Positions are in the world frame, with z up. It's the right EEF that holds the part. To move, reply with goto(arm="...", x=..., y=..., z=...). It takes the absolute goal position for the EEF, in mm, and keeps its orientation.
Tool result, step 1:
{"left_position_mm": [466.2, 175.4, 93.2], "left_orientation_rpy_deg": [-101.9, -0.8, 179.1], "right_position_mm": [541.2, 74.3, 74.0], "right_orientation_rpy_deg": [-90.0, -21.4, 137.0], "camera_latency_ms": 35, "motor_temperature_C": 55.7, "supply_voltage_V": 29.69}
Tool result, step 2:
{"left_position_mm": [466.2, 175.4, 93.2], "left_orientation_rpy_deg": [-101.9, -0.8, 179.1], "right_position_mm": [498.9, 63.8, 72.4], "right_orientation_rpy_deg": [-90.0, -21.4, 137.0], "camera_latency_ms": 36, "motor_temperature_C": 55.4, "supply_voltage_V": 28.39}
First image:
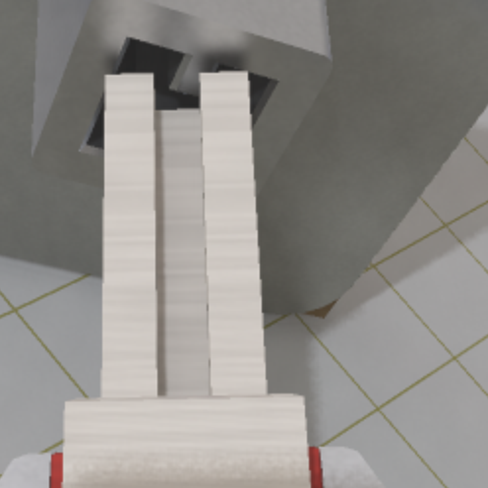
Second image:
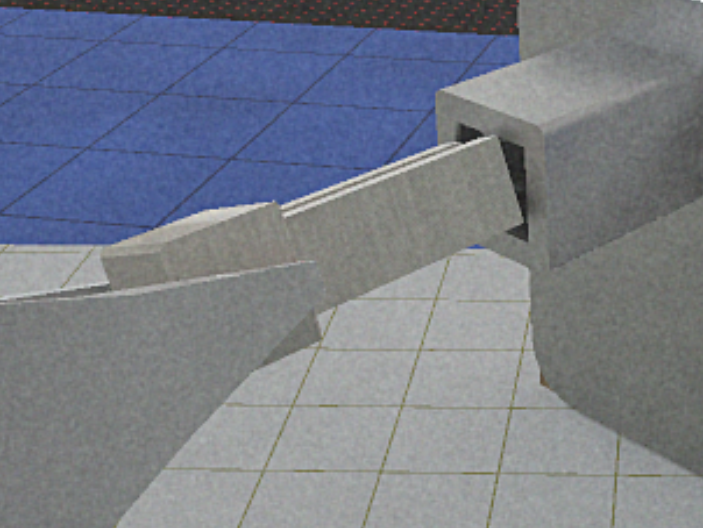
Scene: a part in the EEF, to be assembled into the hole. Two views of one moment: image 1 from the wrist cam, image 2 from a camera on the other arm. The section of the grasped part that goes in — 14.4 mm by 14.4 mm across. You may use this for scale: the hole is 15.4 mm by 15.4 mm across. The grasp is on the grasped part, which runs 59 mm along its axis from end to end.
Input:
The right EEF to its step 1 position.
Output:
goto(arm="right", x=541.2, y=74.3, z=74.0)
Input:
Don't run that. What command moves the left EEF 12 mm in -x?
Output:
goto(arm="left", x=454.2, y=175.4, z=93.2)
